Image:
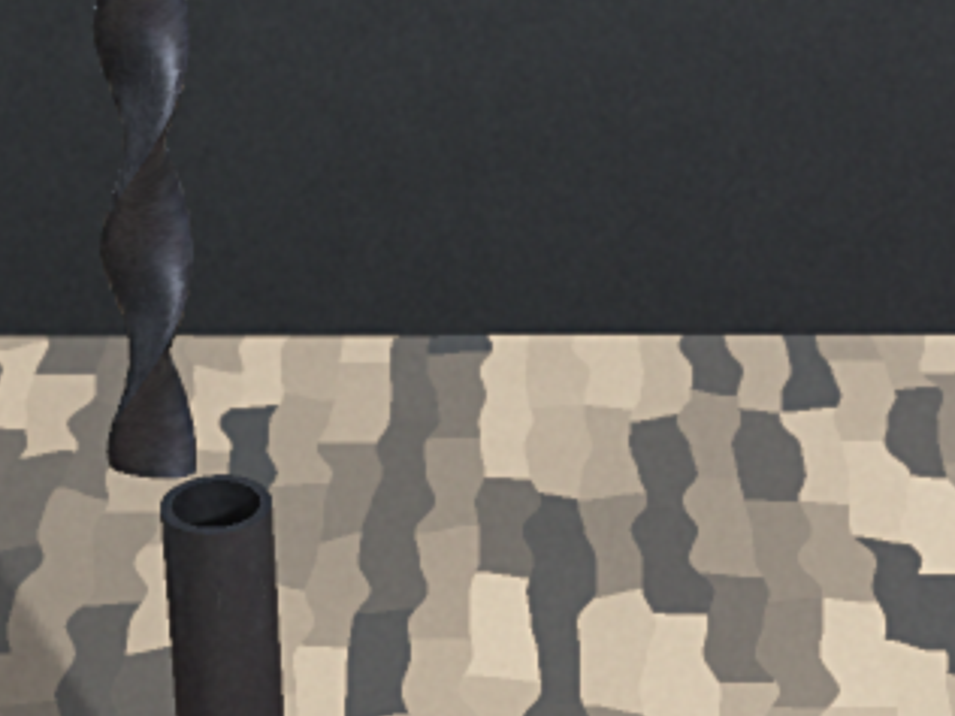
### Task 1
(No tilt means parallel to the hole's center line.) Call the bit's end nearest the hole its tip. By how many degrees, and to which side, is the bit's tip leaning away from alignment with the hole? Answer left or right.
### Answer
3 degrees, left

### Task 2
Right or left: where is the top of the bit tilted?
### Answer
right

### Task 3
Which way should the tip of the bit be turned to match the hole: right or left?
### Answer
Right

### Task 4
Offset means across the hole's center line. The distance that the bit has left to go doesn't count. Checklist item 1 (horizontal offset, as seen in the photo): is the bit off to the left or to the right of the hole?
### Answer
Left

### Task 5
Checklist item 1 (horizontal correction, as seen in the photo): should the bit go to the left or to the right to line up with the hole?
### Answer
Right

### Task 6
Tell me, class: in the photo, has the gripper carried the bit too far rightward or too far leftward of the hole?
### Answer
It has carried it too far leftward.

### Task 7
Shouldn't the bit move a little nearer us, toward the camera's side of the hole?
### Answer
No
